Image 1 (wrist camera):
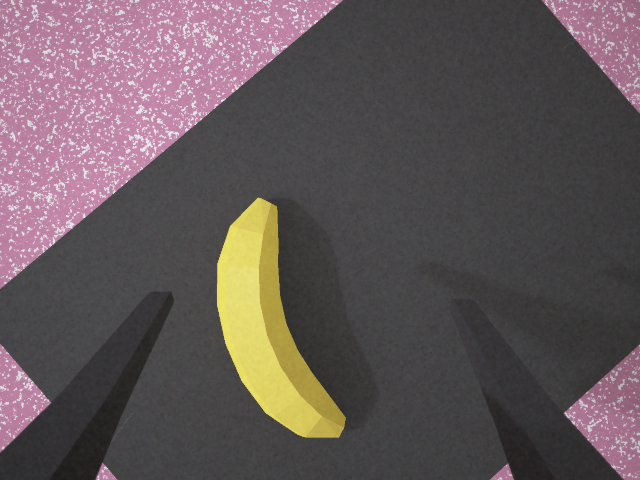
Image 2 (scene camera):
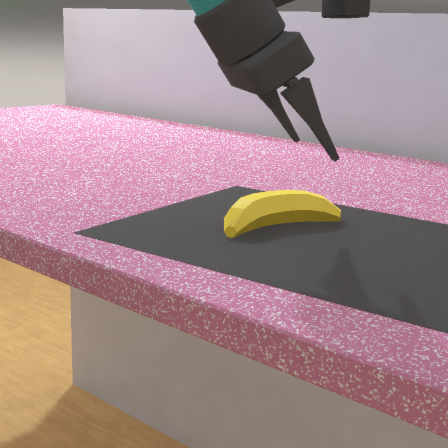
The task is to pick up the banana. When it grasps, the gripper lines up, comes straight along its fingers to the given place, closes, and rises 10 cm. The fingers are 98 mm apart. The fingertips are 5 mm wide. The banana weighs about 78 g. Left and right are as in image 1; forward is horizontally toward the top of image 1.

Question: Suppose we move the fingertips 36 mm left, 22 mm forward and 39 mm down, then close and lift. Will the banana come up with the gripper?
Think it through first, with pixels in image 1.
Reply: Open fingertips: [129, 236] and [339, 241]
Their height above the table: 39 mm
Way in: clear.
Between the pads: nothing. They close 16 mm to the side of it.
Answer: No

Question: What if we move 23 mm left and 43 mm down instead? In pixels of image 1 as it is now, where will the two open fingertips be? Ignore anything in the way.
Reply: [163, 282] and [367, 287]

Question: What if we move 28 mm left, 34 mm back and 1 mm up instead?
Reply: [88, 396] and [374, 401]

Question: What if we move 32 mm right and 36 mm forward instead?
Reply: [264, 194] and [538, 202]

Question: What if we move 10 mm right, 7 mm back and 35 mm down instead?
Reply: [228, 300] and [441, 305]

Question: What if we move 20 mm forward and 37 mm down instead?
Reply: [207, 241] and [418, 246]

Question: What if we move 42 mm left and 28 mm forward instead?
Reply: [51, 215] and [332, 222]

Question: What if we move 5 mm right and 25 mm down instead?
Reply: [210, 287] and [439, 292]

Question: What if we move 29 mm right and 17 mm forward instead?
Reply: [255, 246] and [530, 253]
